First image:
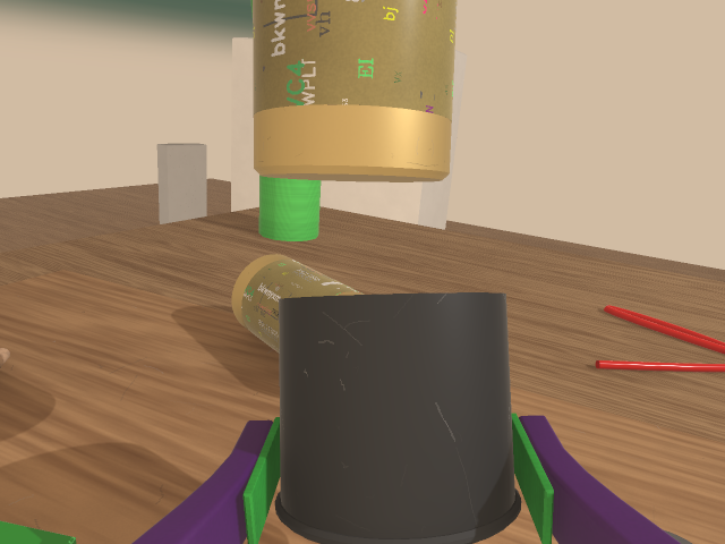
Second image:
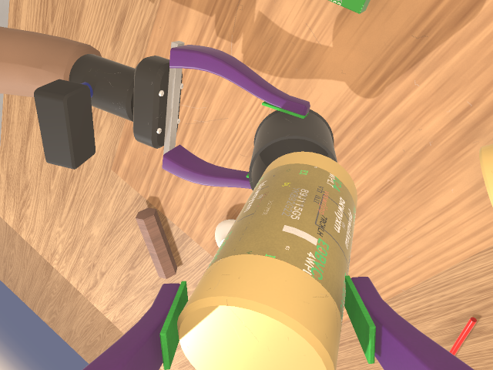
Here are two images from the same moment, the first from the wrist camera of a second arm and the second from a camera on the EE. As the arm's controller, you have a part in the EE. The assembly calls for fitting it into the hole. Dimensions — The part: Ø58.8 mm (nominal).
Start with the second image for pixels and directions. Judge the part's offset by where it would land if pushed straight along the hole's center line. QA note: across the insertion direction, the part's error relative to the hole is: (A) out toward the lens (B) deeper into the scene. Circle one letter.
A

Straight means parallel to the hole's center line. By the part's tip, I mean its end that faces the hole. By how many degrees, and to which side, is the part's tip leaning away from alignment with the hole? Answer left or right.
12 degrees, right

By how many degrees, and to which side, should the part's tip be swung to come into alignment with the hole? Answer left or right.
12 degrees, left

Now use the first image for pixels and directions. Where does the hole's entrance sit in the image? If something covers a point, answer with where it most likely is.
(391, 297)

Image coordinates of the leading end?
(352, 178)

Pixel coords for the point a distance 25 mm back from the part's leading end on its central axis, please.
(353, 93)

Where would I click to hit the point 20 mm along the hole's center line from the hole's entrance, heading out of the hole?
(389, 228)

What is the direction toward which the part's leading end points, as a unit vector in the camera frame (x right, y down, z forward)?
[-0.02, 0.99, 0.13]

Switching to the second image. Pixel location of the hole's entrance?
(293, 177)

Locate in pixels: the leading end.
(307, 194)

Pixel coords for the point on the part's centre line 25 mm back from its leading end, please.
(299, 218)

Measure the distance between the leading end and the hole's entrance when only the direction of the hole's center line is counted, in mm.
36.6

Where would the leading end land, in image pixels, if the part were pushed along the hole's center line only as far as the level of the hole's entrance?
(305, 165)

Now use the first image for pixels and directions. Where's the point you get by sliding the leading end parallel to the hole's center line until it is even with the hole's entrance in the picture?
(354, 298)

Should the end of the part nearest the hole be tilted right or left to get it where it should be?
right
